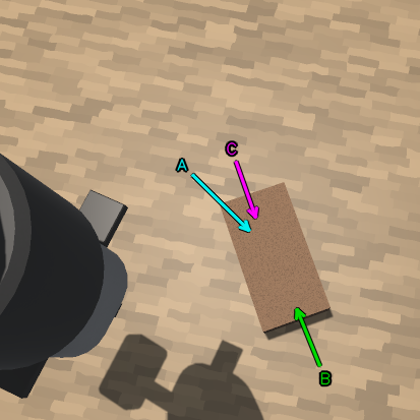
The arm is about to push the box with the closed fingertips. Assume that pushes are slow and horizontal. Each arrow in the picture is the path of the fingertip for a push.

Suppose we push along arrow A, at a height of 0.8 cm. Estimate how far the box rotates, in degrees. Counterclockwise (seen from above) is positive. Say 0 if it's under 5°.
0
